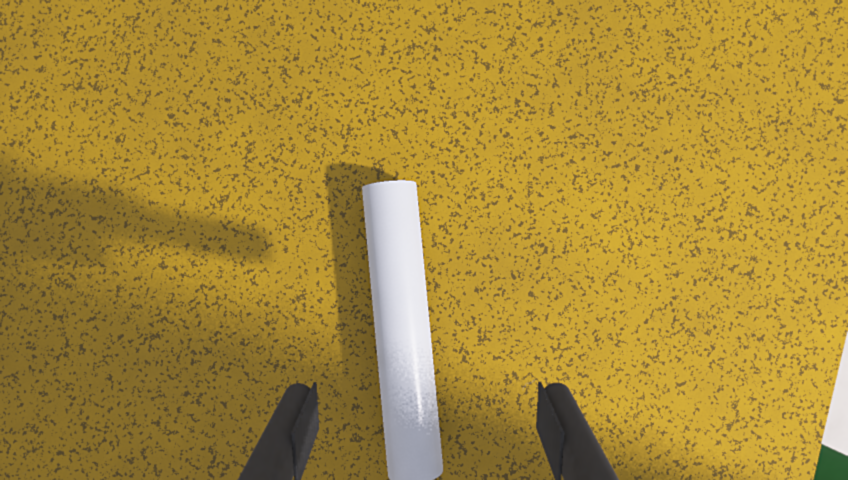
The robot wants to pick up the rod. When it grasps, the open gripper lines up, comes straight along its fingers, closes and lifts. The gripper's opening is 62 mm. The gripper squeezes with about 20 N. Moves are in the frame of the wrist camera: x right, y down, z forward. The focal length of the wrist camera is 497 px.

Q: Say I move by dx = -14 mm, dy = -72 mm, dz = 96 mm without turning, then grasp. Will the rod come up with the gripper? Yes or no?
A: Yes
